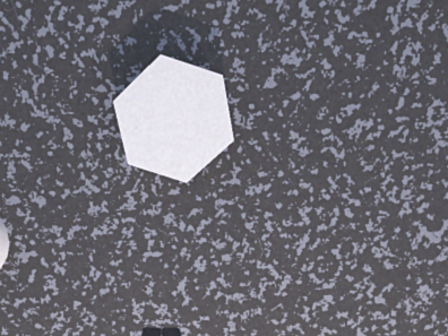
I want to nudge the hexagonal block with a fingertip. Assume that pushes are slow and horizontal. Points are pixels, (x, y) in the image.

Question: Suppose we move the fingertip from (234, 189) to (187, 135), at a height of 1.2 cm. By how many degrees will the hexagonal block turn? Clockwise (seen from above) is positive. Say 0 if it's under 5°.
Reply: 0
